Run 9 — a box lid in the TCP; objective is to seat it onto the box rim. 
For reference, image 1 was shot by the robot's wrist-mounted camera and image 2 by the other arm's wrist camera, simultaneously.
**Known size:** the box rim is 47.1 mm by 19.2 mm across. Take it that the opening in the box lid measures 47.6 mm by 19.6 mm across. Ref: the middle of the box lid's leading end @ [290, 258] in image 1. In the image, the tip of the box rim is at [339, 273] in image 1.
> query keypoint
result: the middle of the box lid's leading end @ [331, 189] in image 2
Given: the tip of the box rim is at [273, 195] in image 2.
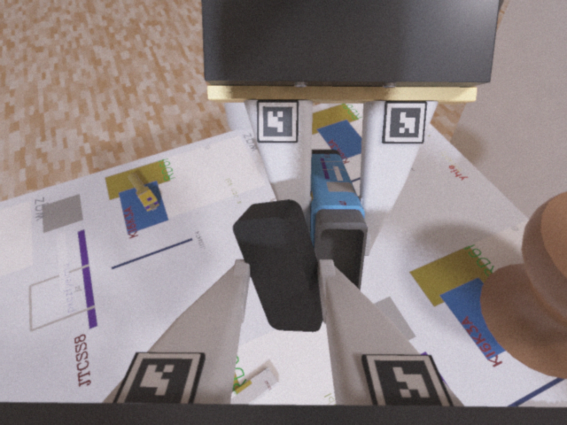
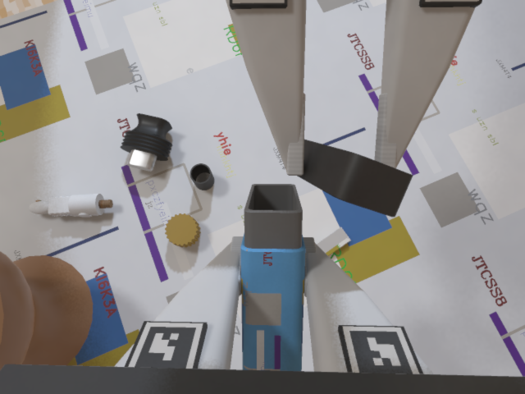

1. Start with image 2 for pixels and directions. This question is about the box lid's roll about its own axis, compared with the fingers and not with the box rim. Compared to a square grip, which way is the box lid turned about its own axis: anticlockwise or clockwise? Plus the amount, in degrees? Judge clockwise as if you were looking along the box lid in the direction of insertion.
17.6 degrees anticlockwise
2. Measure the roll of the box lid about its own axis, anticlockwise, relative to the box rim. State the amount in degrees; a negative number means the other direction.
16.8
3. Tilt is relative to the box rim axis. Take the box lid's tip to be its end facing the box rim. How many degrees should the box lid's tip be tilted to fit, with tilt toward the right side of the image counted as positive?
19.2°
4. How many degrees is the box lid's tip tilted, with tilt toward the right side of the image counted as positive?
-19.2°
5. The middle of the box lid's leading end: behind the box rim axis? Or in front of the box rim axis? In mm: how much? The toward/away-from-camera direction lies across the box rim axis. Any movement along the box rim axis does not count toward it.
9 mm in front
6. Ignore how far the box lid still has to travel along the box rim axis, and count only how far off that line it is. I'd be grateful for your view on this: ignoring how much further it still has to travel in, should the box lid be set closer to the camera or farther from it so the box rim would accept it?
farther
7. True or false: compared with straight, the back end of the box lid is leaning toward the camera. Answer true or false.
false
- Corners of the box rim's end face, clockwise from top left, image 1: [318, 222], [368, 222], [357, 317], [313, 317]
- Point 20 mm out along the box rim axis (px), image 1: [346, 305]
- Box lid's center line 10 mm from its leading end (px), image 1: [281, 273]
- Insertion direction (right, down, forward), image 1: [0.01, -0.44, 0.90]
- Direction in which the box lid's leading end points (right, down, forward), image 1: [0.34, -0.47, 0.81]
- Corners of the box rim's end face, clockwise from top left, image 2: [252, 183], [294, 183], [303, 213], [243, 212]
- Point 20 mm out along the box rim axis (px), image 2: [273, 143]
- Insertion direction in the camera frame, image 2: [0.00, 0.97, 0.23]
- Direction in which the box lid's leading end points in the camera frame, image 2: [-0.34, 0.93, 0.16]
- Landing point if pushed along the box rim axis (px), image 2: [331, 202]
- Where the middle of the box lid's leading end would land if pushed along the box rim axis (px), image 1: [290, 251]
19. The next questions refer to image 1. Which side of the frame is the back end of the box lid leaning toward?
Left
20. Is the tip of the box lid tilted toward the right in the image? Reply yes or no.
yes
